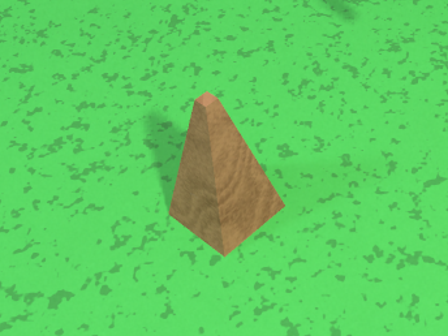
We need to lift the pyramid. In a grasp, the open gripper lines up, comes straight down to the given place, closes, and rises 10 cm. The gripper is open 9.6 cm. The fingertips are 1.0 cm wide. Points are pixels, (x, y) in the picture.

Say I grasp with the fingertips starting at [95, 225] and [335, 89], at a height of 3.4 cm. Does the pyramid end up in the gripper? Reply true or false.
true
